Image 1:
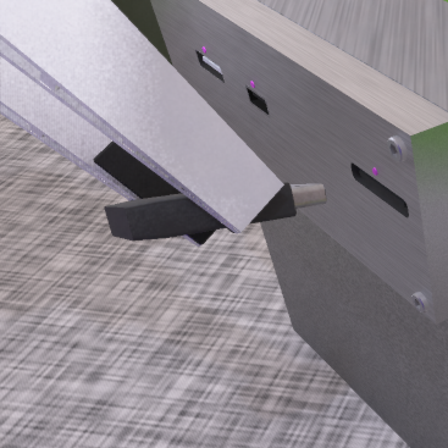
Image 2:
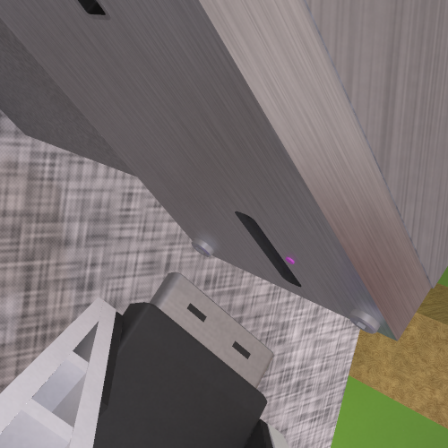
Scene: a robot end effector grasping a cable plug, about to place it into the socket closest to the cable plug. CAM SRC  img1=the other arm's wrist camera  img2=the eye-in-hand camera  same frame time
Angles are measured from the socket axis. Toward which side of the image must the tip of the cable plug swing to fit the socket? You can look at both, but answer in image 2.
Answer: Right
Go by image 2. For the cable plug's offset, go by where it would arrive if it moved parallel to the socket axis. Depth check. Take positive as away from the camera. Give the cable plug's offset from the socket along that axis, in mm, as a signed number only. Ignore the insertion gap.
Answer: -6
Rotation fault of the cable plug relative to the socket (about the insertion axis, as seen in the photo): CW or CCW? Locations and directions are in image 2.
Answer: CCW
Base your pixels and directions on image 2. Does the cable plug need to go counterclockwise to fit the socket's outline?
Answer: No
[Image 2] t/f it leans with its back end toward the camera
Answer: true
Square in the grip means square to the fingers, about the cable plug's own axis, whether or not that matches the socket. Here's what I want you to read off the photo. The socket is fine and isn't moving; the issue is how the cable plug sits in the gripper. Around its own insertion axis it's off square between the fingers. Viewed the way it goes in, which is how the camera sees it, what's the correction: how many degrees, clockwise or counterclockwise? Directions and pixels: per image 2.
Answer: 7 degrees counterclockwise
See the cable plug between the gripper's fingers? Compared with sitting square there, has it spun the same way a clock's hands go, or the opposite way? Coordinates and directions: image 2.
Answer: It has spun the same way as a clock's hands, by 7°.
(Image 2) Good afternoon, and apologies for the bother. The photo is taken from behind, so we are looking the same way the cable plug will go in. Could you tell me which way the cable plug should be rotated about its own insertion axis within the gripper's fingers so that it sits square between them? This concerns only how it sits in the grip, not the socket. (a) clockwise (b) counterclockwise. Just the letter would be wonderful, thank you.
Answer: b
